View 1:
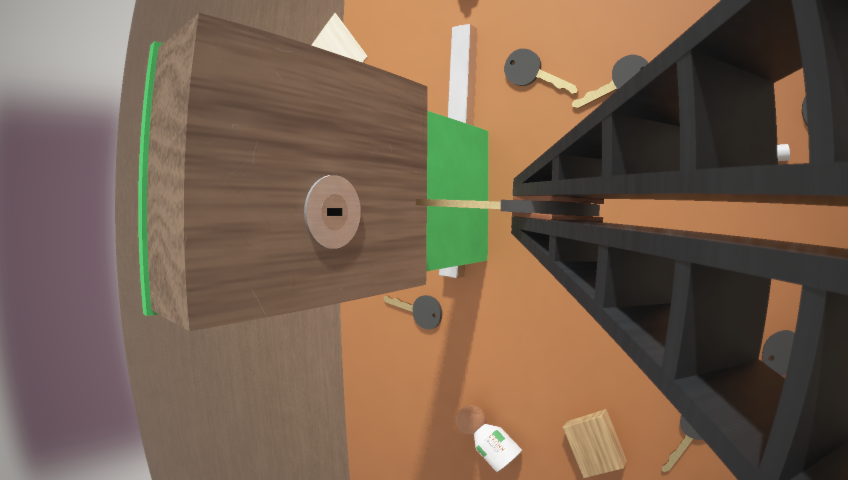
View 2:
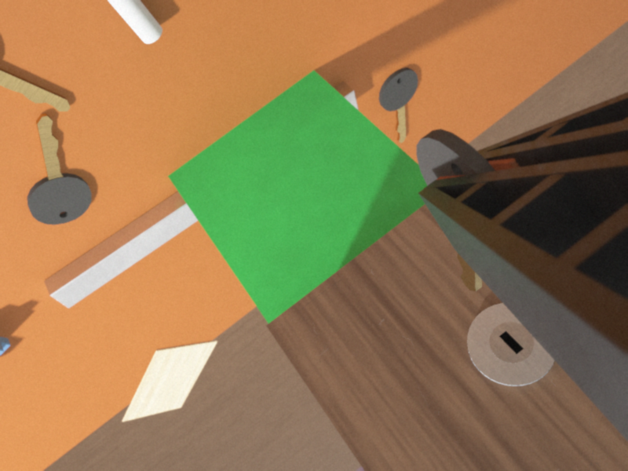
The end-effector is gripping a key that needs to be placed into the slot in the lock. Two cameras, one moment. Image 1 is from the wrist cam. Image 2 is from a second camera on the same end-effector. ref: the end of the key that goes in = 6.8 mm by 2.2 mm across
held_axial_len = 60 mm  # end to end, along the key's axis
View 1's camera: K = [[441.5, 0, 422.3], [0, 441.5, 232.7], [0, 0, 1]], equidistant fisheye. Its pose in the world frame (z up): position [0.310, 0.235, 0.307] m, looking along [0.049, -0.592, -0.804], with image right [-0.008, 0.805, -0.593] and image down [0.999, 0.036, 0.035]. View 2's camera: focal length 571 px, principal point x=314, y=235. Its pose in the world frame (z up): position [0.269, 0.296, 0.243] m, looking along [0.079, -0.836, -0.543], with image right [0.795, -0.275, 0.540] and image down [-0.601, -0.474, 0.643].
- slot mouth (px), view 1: x=334, y=211
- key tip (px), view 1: x=417, y=202
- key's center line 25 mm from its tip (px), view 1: x=483, y=204
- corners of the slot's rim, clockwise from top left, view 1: x=327, y=207, x=342, y=208, x=342, y=215, x=327, y=216
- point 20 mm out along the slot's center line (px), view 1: x=376, y=212
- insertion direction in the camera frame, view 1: [-0.80, -0.04, 0.59]
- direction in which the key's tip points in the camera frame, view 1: [-0.81, -0.07, 0.59]
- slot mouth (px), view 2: x=511, y=342
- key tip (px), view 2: x=470, y=285
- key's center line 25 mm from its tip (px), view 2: x=468, y=241
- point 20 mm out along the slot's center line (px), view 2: x=512, y=319
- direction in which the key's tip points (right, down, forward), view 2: [0.25, 0.50, 0.83]
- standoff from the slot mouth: 27.2 mm
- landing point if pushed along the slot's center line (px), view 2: x=474, y=319
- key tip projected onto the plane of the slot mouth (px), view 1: x=359, y=202
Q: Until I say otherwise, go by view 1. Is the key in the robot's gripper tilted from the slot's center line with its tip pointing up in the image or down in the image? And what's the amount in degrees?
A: up, 2°
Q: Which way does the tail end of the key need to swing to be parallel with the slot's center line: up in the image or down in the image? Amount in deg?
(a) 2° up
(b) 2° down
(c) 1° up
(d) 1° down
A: a
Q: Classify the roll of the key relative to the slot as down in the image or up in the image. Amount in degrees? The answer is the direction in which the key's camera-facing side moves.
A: 0°
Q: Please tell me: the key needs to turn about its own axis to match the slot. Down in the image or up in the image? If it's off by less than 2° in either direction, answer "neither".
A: neither
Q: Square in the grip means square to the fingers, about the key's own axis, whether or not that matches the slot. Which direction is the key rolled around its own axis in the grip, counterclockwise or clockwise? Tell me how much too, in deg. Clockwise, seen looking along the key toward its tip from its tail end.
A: 0°
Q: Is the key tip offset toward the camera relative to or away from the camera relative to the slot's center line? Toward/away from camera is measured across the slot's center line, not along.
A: away
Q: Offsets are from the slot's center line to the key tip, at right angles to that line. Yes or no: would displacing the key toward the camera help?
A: Yes
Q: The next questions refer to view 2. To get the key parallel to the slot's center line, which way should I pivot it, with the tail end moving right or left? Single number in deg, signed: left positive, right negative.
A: 1
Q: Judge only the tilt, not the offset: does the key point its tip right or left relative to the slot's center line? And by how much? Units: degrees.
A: left, 1°
